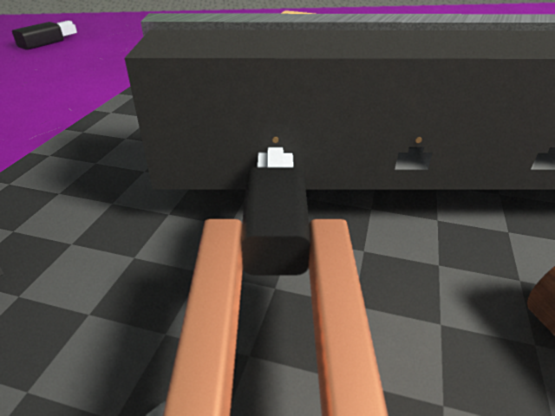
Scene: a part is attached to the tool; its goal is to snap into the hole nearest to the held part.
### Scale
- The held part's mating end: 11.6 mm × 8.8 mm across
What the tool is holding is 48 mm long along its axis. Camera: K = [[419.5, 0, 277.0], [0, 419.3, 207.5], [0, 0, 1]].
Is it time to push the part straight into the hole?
Yes. It's lined up and straight, so push it straight in.
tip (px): (275, 161)
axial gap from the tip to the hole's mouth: 0 mm
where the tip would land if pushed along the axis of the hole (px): (275, 160)
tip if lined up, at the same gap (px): (275, 161)
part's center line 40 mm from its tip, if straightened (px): (275, 236)
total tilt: 0 deg
